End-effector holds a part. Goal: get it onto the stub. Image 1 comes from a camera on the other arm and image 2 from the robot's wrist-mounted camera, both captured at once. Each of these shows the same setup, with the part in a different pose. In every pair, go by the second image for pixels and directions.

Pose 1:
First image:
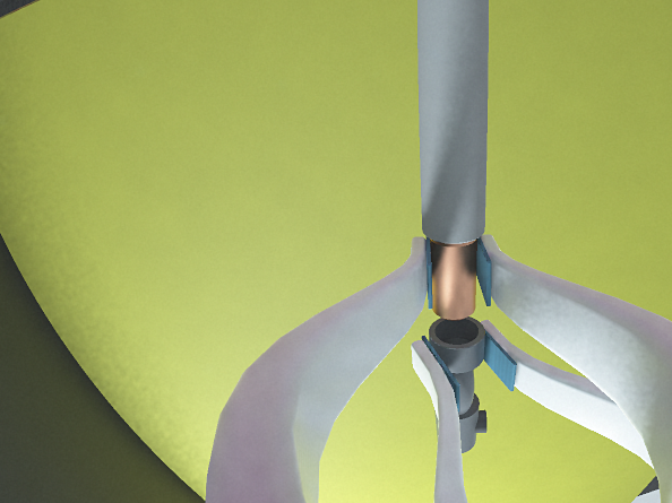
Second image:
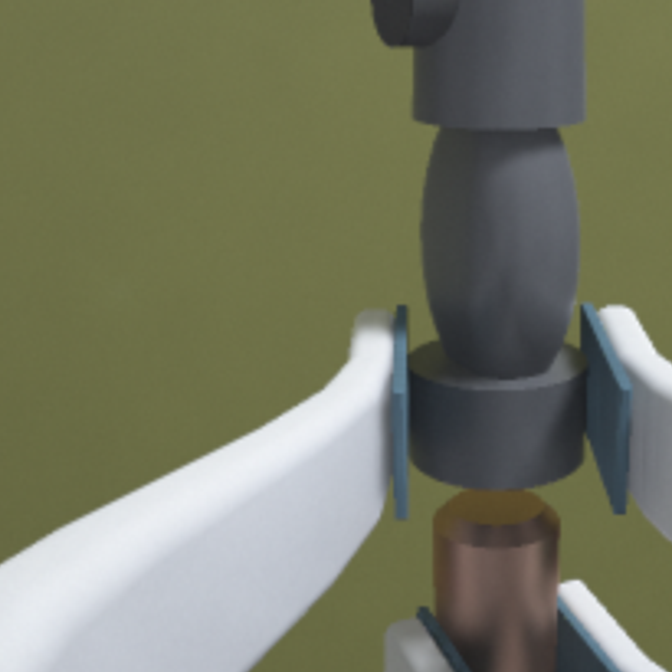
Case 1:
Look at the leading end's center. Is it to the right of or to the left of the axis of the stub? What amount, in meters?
0.0000 m
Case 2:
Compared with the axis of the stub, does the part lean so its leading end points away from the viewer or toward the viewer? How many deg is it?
0°
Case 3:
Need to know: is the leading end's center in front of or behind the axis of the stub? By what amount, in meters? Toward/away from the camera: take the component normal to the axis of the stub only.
In front, 0.0021 m
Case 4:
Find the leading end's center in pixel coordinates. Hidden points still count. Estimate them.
[496, 455]
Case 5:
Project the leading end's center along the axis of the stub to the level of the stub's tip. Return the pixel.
[496, 512]

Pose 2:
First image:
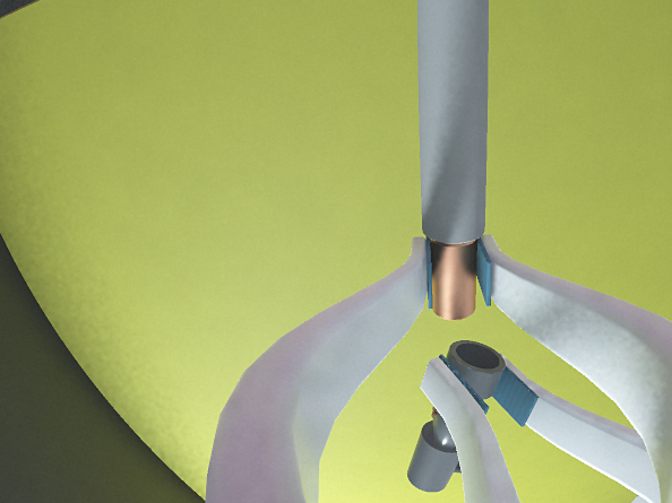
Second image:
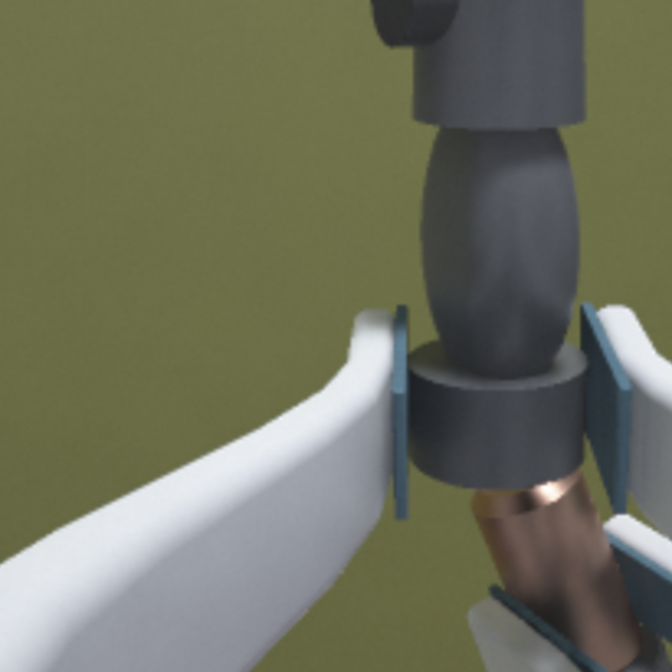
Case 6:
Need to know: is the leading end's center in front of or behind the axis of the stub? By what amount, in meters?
In front, 0.0149 m
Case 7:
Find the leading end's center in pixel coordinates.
[496, 455]
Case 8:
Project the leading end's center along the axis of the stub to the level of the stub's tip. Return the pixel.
[525, 526]

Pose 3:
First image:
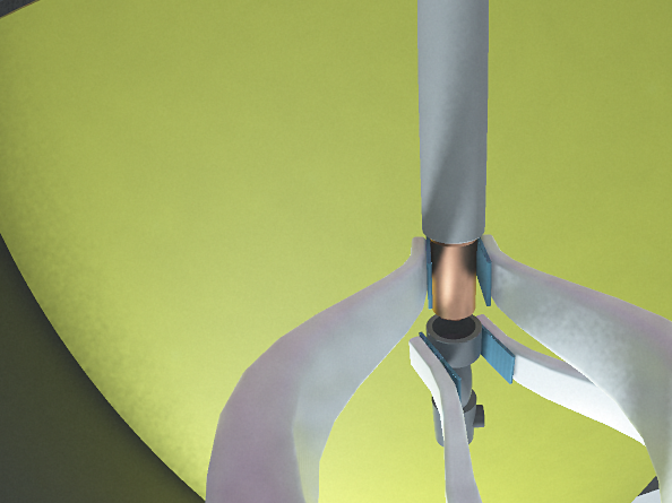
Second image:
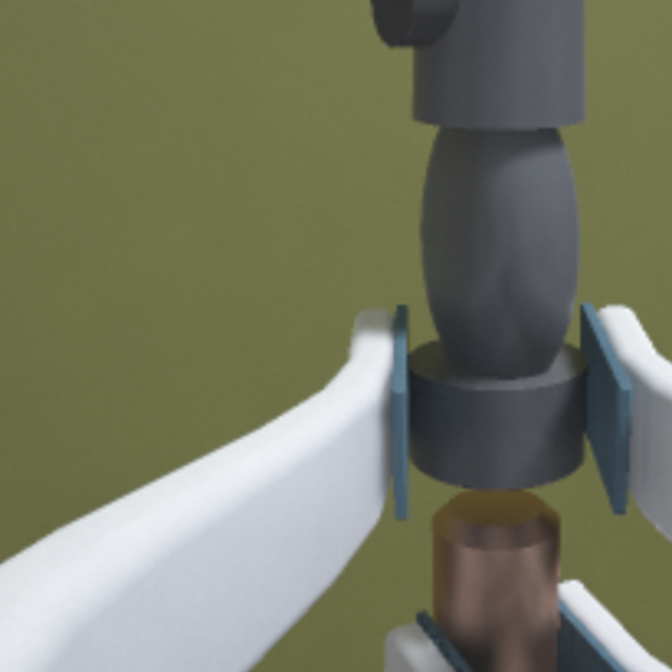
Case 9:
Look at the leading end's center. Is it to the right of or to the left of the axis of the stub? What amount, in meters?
0.0000 m
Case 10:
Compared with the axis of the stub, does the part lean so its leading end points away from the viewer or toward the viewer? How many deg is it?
0°
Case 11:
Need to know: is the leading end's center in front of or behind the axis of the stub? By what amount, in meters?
0.0000 m
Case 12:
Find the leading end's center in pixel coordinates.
[496, 455]
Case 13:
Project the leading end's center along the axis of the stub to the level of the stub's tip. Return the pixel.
[496, 505]

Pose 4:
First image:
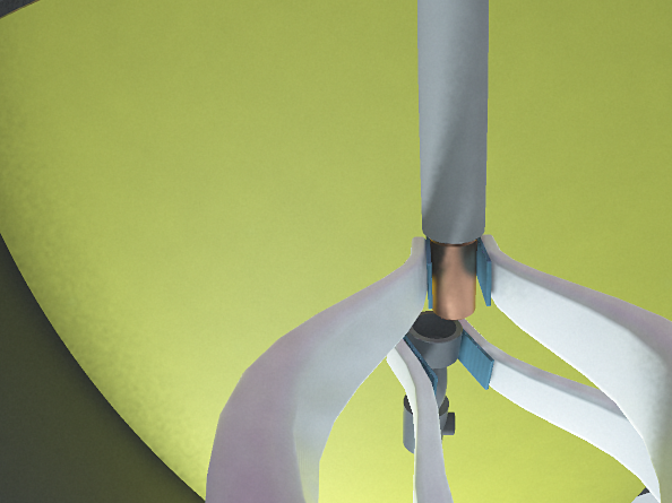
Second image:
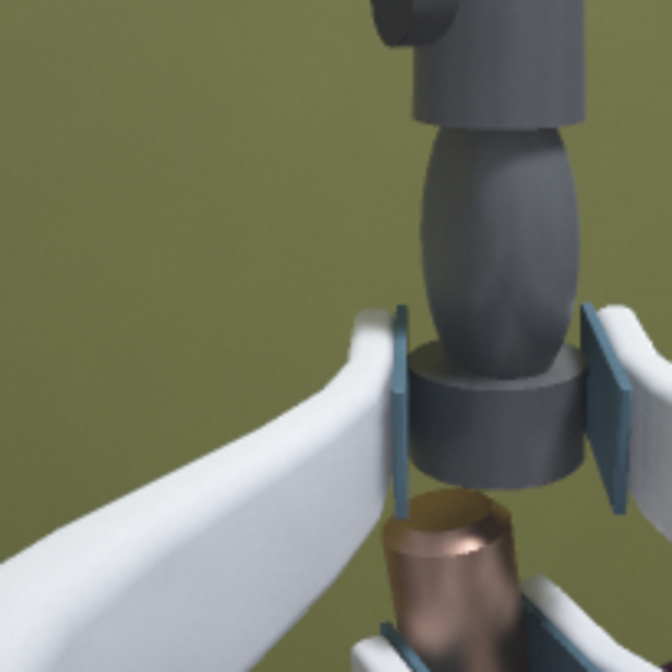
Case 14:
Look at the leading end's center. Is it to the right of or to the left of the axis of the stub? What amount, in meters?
Right, 0.0069 m
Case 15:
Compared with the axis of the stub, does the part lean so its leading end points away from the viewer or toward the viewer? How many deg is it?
0°
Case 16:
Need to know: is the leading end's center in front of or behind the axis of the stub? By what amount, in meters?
Behind, 0.0018 m
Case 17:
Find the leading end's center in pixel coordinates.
[496, 455]
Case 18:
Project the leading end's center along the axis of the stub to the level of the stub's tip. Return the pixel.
[502, 494]
